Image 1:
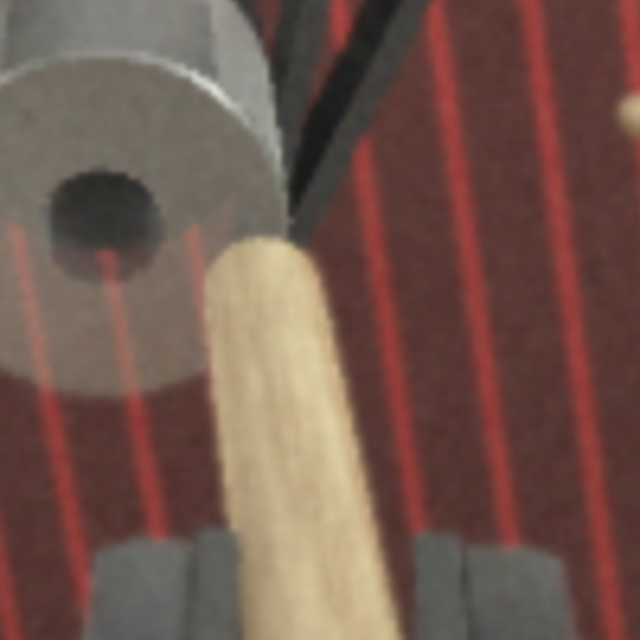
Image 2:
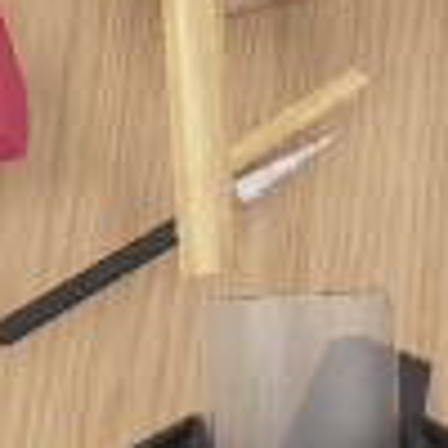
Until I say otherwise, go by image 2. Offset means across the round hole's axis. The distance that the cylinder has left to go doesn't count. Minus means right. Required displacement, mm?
-9.0 mm
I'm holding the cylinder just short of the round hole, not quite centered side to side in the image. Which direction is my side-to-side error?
Leftward.
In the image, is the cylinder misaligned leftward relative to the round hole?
Yes
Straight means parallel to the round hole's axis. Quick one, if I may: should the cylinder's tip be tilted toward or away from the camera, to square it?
Toward
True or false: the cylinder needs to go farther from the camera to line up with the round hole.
False
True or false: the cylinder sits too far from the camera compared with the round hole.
True
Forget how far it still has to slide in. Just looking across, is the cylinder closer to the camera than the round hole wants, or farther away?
farther away
